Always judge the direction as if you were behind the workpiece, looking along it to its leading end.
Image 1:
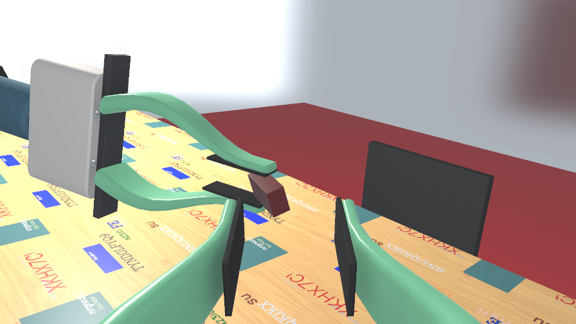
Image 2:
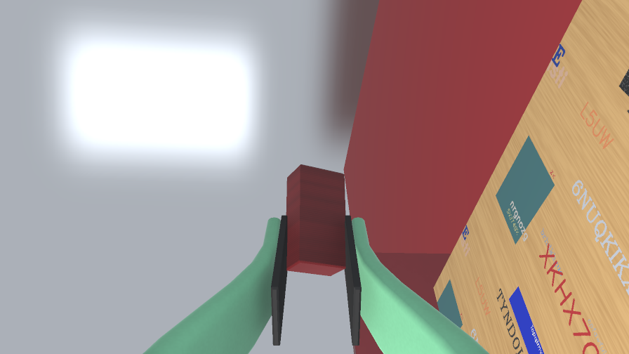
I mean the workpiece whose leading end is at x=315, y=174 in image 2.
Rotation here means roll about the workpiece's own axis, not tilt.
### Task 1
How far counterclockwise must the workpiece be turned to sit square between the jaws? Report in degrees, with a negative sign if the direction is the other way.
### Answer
+26
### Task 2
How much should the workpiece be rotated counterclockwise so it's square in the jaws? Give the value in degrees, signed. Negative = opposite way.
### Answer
+26
